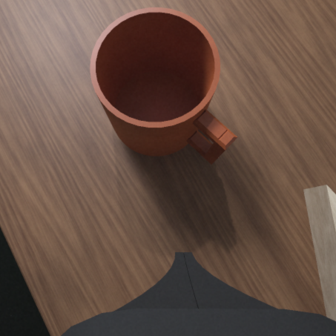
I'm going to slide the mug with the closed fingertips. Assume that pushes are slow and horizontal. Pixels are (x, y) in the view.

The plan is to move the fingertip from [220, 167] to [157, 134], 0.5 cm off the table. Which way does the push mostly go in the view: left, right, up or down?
left

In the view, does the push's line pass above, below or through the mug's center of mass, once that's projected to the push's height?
Below it

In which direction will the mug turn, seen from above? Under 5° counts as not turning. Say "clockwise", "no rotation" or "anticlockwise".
clockwise
